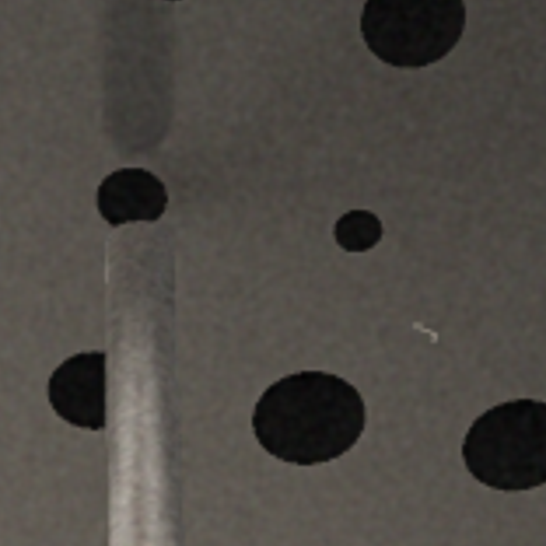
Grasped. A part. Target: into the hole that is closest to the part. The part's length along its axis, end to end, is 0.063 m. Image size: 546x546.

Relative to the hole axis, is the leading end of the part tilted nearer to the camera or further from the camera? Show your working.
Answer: If it were straight, the part would be seen about 30° from end-on
It's seen about 48° from end-on
Its tail end leans 48 - 30 = 18° further from the camera, so its leading end points nearer to the camera
=> Nearer
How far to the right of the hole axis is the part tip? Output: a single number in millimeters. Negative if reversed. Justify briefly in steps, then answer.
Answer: Leading end at (139, 244), hole at (131, 199)
Gap along the axis ≈ 5.6 mm
Pushed straight in, it lands at (138, 209)
Its miss has a component of 6.0 px to the right
Scale that way ≈ 12.55 px/mm
Offset = 6.0 / 12.55 = 0.5 mm
=> 0.5
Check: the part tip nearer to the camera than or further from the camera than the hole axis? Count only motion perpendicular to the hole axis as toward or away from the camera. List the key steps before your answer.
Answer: Leading end at (139, 244), hole at (131, 199)
Gap along the axis ≈ 5.6 mm
Pushed straight in, it lands at (138, 209)
Its miss has a component of 10.6 px further from the camera
Scale that way ≈ 11.06 px/mm
Offset = 10.6 / 11.06 = 1.0 mm
=> Further
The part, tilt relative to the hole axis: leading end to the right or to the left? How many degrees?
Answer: 1 degree right
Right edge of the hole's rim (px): (167, 197)
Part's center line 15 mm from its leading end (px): (143, 396)
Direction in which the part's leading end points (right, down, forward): [-0.02, -0.78, 0.63]
